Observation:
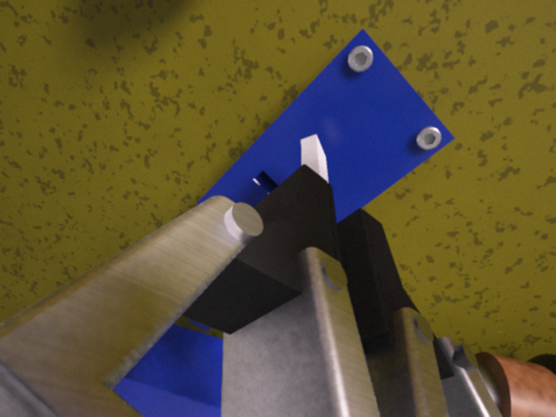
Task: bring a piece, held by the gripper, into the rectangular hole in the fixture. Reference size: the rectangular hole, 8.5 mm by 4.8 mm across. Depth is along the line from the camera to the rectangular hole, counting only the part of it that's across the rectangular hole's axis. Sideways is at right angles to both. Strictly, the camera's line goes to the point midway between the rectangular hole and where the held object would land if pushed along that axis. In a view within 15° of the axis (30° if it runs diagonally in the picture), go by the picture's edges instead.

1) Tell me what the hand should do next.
Swing the piece's rear end 16° left and 11° toward the camera, pivoting on its leading end. Twist it 24° counterclockwise, as seen from its rear end. Shift the piece 7 mm left and 23 mm away from the camera. Then slide it straight in.
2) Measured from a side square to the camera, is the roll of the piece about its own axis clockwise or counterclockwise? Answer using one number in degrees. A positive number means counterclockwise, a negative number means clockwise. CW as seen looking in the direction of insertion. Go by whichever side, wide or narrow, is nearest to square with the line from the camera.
+17
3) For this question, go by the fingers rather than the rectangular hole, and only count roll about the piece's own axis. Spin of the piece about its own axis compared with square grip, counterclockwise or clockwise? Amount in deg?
clockwise, 25°
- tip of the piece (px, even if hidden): (313, 147)
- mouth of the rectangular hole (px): (266, 183)
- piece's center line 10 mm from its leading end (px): (314, 167)
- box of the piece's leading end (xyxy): [303, 135, 323, 159]
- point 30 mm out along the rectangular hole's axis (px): (241, 221)
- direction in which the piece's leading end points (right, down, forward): [0.03, -0.68, 0.73]
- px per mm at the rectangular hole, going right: 2.8
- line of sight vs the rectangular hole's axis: 25°
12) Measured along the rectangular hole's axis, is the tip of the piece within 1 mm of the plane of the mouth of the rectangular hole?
no
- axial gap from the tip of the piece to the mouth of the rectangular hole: 11 mm
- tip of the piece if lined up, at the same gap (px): (258, 195)
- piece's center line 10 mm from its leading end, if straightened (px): (309, 157)
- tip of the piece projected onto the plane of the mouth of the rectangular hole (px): (317, 138)
